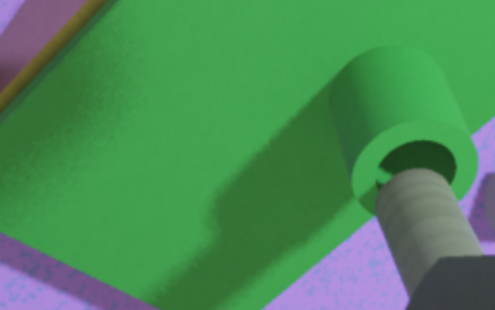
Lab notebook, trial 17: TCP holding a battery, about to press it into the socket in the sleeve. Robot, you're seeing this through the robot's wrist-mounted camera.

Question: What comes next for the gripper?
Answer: Tilt the battery's tail end 3.1 deg to the left and 7.8 deg away from the viewer, pivoting on its tip. Move the battery 2.3 mm to the right and 4.3 mm toward the viewer. Then guide it straight in.

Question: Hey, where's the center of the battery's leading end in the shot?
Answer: [413, 202]

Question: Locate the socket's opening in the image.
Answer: [416, 173]

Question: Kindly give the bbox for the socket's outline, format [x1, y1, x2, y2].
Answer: [375, 139, 456, 205]

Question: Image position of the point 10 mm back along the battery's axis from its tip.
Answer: [427, 233]

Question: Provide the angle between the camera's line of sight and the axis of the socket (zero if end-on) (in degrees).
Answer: 41.4

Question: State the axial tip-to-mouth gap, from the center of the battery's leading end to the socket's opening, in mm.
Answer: 2.1

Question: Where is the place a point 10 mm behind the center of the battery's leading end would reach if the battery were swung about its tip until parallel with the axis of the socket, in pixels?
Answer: [426, 240]

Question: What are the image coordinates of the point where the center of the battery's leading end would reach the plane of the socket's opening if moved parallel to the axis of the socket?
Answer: [410, 195]

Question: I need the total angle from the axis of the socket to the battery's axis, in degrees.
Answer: 8.4
